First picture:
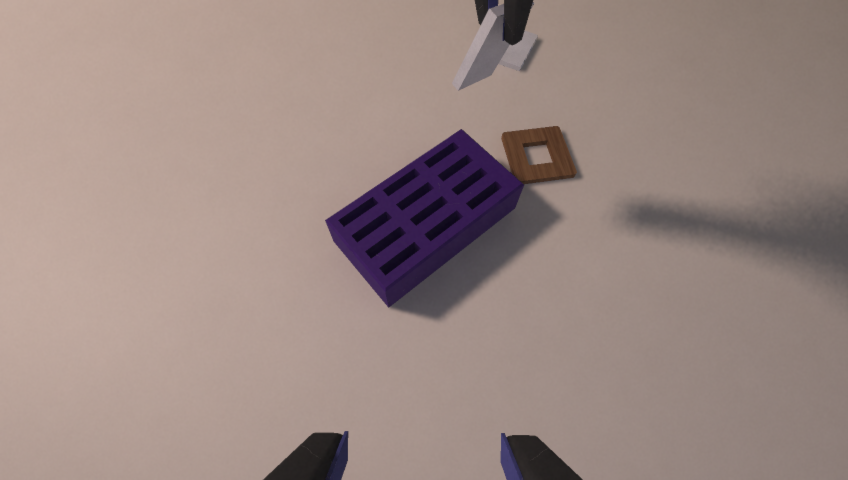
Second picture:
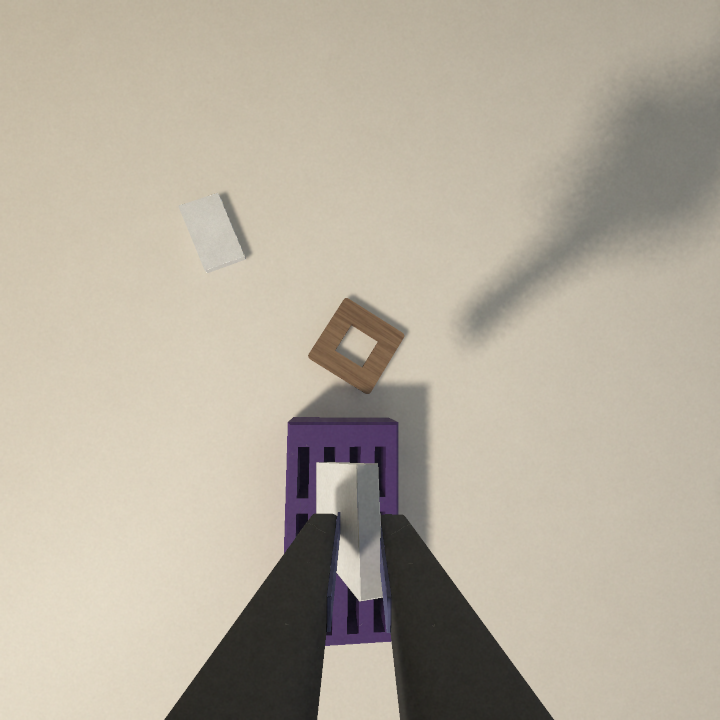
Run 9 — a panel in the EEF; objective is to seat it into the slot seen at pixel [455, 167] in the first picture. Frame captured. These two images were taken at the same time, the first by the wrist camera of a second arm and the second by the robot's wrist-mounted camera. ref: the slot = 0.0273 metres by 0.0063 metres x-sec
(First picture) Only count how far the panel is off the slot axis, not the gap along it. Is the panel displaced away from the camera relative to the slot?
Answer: Yes

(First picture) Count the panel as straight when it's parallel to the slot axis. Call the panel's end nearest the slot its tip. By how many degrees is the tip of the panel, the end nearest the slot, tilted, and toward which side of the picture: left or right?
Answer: 17° to the left

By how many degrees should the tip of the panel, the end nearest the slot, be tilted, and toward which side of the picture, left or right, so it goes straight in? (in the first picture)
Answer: 17° to the right

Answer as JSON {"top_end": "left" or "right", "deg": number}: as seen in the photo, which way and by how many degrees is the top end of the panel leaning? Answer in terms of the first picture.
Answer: {"top_end": "right", "deg": 17}

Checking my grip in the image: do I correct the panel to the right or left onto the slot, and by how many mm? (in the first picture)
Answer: Left, 2.7 mm

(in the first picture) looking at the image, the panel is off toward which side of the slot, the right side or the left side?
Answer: the right side

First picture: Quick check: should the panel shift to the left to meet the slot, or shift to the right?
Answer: It should shift to the left.
